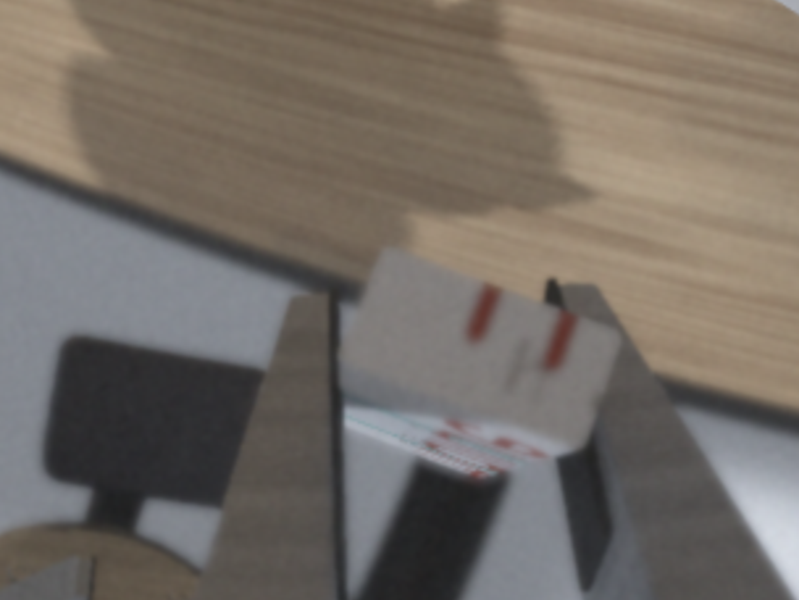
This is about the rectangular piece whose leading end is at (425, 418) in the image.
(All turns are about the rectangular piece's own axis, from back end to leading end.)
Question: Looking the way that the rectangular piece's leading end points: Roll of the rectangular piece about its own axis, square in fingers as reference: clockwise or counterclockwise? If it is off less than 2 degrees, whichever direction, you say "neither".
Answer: Clockwise
